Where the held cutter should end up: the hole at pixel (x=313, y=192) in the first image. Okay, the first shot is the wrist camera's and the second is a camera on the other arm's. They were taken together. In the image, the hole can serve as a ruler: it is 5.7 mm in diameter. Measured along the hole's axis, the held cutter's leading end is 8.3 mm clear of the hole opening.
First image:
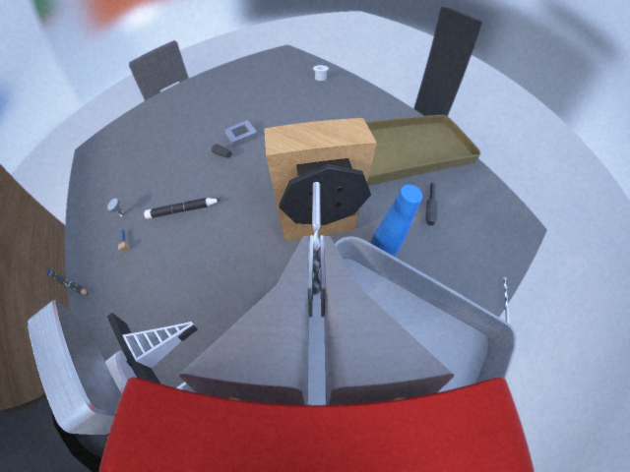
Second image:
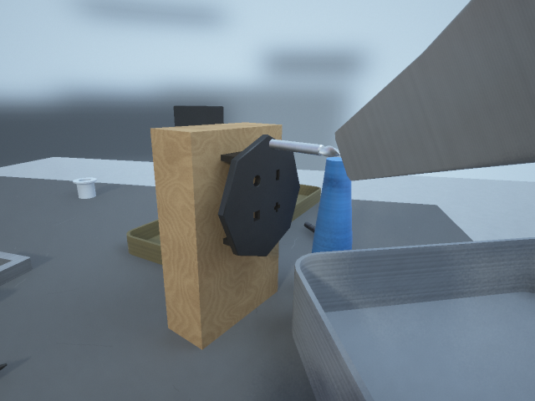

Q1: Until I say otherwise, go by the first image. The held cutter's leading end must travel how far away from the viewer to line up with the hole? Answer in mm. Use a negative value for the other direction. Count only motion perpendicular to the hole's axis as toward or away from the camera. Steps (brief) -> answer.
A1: The first image: leading end at [316, 183], hole at [313, 192]
The second image: leading end at [271, 143], hole at [257, 181]
Let g be the gap along the axis, d the offset away from the first image's camera, and s the offset to the right in the first image
s ≈ 2.9 mm
In the first image it looks -4.8 mm out along the axis: 0.79 g + 0.61 d - 0.01 s = -4.8
In the second image it looks -18.1 mm across the axis (down is positive): 0.91 d - 0.42 s = -18.1
Solving: g = 8.3 mm, d = -18.6 mm
Answer: 18.6
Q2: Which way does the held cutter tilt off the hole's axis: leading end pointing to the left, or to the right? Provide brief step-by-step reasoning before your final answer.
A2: Leading end at [316, 183]
50 mm back along its center line: [316, 265]
If it were straight, that would be at [335, 263]
The difference has a component of 18.9 px to the left
At about 2.11 px/mm, that's 18.9 / 2.11 = 9.0 mm
Its back end leans asin(9.0 / 50) = 10° that way, so its leading end points to the right
Answer: Right
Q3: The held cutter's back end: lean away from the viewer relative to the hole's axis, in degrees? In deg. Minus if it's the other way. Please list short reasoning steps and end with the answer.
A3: Leading end at [316, 183]
50 mm back along its center line: [316, 265]
If it were straight, that would be at [335, 263]
The difference has a component of 1.4 px toward the viewer
At about 0.75 px/mm, that's 1.4 / 0.75 = 1.9 mm
Its back end leans asin(1.9 / 50) = 2° that way, so its leading end points away from the viewer
Answer: -2
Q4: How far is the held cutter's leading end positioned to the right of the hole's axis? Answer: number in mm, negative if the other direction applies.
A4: 2.9
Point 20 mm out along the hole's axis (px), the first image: [319, 218]
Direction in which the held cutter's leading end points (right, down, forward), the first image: [0.00, -0.88, 0.48]
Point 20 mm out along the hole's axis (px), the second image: [291, 187]
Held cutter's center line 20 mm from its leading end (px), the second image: [304, 148]
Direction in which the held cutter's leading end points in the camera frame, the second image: [-0.68, -0.21, 0.70]
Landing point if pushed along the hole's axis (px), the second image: [257, 142]
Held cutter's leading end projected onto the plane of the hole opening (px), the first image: [313, 173]
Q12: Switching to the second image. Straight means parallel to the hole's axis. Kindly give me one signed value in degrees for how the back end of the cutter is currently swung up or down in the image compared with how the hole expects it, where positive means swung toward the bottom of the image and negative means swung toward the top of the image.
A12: +2°
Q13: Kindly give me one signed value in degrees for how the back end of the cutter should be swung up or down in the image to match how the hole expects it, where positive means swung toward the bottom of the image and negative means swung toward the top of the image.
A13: -2°
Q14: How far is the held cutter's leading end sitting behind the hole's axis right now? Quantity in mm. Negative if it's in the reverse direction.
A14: -3.9
